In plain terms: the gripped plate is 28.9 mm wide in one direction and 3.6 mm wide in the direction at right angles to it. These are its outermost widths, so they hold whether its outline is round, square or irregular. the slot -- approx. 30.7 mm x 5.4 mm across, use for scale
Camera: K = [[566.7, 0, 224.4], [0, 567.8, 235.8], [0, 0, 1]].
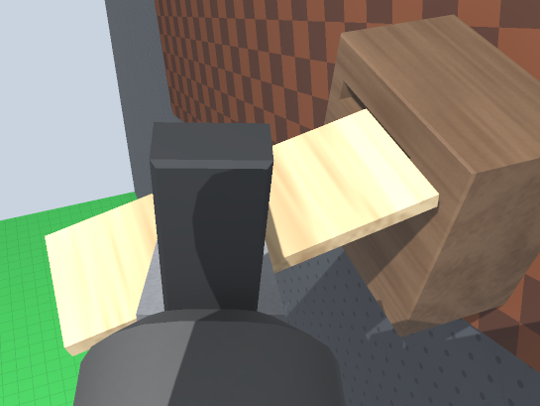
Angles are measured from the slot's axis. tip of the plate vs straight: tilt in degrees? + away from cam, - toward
-9°
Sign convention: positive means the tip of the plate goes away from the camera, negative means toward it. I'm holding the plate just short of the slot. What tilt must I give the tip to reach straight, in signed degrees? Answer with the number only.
9
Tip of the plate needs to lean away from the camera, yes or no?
Yes
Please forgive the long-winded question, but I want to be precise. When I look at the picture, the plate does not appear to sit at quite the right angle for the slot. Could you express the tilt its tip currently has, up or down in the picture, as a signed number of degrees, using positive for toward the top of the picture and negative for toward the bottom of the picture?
+9°
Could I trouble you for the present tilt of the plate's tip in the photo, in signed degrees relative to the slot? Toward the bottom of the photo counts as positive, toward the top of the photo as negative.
-9°
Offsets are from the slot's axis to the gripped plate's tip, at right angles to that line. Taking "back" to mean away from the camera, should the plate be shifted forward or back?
back
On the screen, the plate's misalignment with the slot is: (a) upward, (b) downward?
(b) downward
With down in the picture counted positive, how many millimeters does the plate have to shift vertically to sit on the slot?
-7.3 mm
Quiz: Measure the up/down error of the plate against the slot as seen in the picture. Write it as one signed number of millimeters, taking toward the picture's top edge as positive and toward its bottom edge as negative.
-7.3 mm
